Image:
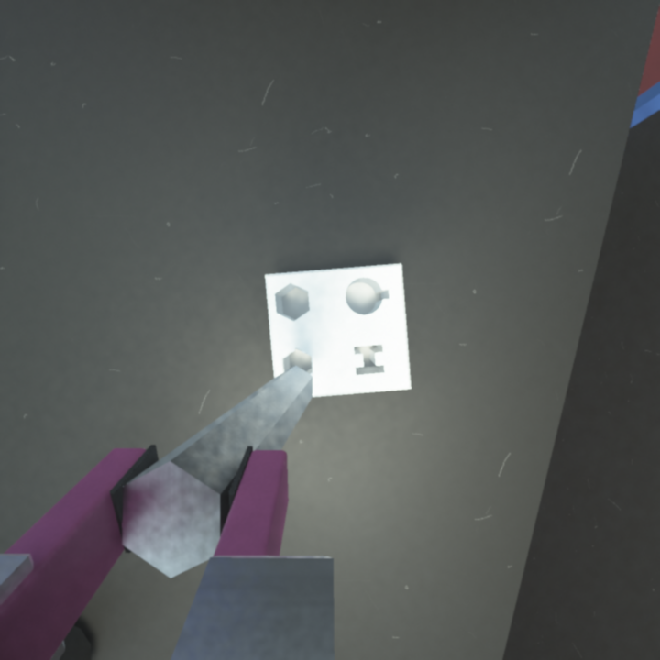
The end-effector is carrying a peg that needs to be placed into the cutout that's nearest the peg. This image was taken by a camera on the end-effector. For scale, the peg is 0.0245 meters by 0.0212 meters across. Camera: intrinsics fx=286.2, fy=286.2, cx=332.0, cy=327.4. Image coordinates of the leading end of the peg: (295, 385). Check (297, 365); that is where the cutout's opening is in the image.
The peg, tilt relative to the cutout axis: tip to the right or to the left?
right
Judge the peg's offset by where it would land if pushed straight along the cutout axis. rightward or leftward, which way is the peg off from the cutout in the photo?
rightward
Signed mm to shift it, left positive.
3.4 mm
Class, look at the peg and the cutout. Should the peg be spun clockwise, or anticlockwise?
anticlockwise
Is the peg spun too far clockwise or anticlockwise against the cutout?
clockwise
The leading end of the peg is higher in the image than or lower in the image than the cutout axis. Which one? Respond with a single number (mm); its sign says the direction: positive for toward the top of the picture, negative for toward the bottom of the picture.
-5.1
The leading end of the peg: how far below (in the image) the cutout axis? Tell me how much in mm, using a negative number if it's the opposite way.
5.1
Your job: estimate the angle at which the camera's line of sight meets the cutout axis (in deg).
11
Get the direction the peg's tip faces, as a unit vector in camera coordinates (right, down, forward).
[0.09, -0.04, 1.00]
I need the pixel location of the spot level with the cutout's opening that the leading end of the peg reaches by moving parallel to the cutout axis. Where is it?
(302, 372)
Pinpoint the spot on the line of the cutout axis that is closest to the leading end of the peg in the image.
(289, 377)
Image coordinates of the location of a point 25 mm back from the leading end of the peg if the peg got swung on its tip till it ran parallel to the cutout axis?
(289, 396)
